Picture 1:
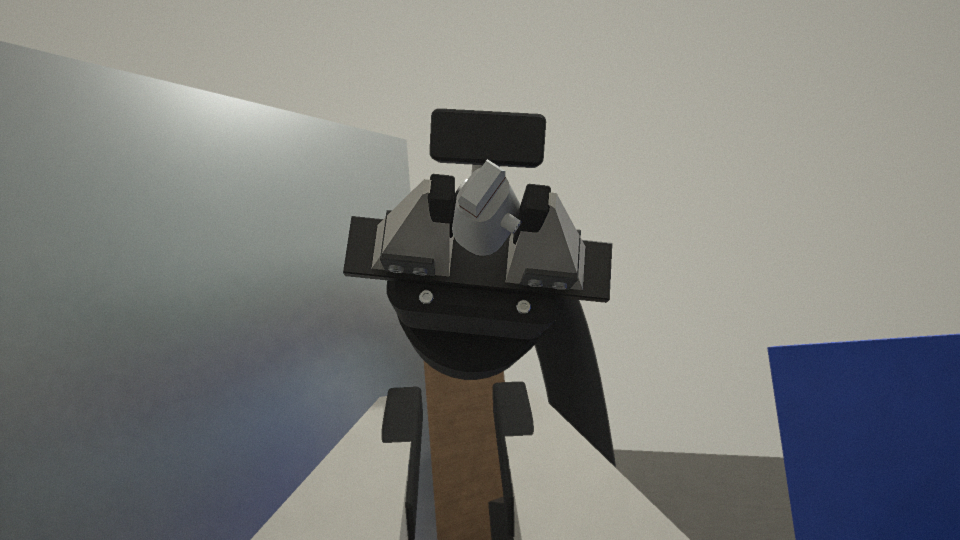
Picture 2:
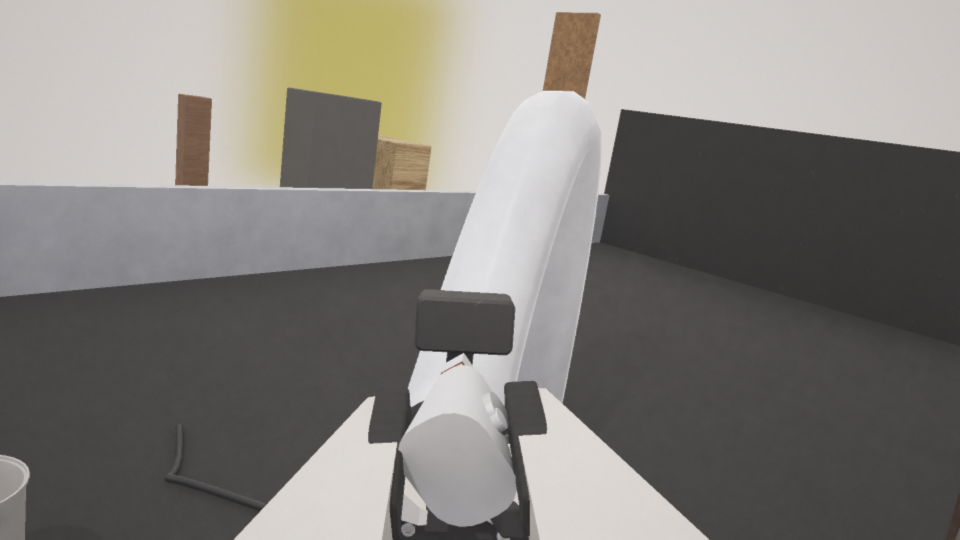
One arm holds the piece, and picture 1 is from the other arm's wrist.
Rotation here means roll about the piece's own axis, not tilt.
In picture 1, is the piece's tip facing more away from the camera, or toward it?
toward
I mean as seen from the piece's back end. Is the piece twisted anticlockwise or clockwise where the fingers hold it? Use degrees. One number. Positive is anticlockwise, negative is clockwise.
+29.4
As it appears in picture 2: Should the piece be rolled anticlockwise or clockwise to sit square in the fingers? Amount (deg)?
clockwise, 29.4°
